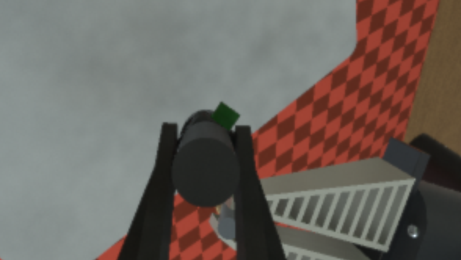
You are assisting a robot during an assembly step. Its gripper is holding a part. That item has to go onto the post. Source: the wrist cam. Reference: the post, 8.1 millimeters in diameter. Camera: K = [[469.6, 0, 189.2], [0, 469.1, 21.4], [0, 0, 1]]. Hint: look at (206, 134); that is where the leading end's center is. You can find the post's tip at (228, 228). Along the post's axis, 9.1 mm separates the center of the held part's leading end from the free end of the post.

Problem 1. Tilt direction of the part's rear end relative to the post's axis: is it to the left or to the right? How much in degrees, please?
4.2° right
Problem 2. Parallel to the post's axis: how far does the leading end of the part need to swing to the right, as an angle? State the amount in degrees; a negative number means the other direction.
+4.2
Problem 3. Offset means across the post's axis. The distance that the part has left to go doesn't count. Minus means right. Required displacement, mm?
-15.6 mm
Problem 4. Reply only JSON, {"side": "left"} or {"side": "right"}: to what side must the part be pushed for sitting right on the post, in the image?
{"side": "right"}
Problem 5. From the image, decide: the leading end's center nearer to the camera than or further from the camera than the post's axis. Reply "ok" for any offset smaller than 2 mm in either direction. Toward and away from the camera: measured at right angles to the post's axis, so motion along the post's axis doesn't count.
Nearer
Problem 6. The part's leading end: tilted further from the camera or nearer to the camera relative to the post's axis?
Further
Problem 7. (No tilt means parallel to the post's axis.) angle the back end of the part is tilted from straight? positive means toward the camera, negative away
+5.2°
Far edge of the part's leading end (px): (200, 158)
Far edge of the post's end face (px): (225, 239)
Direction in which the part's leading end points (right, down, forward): [0.04, 0.11, 0.99]
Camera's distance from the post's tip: 19.2 cm
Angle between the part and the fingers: 33.2°
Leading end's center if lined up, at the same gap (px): (227, 238)
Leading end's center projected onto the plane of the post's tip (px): (208, 129)
